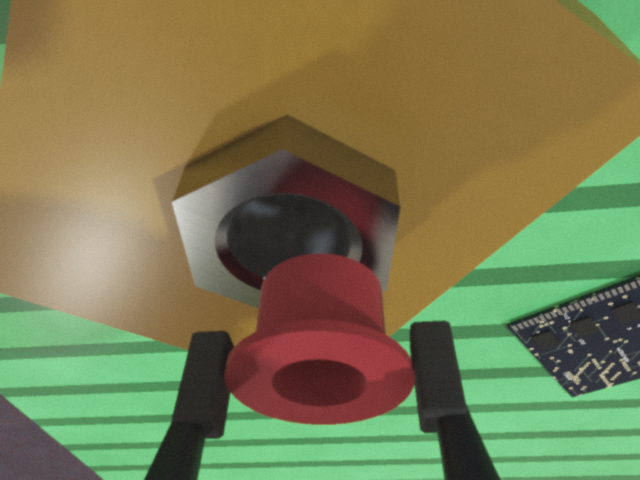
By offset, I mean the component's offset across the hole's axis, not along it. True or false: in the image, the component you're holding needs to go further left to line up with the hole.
True

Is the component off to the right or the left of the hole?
It's off to the right.

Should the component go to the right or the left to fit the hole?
It should go to the left.

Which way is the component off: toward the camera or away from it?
Away from the camera, 8 mm.
